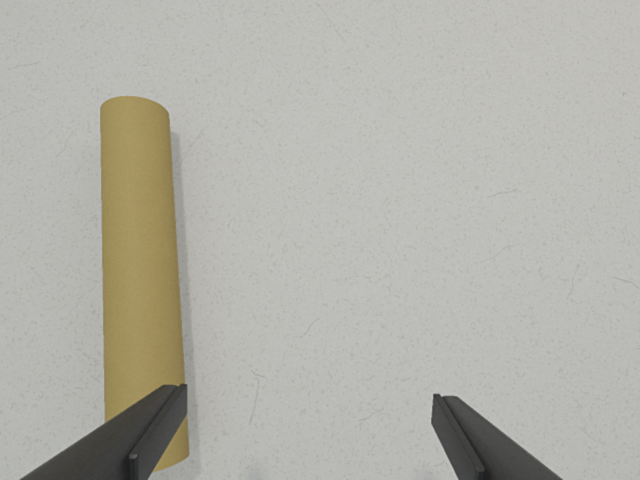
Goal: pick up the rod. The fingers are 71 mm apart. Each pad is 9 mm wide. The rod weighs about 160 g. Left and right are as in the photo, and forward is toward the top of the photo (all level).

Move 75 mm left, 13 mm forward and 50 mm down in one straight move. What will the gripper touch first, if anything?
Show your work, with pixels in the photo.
Path of the gripper's tip: [309, 403] to [132, 349]
Height above the table: 94 mm to 44 mm
Nothing is in the way.
Answer: Nothing

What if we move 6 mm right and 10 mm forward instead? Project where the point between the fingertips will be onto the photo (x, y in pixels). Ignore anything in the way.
[331, 365]

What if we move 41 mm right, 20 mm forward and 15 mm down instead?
[431, 332]

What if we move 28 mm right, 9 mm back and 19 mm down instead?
[394, 421]

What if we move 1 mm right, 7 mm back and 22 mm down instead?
[312, 412]
